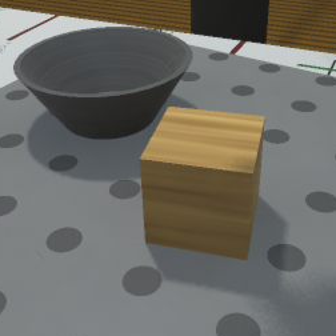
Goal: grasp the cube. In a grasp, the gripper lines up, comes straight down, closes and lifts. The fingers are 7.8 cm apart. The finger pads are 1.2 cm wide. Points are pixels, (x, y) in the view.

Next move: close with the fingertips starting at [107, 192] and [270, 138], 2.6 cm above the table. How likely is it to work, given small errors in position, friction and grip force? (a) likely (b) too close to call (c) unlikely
b
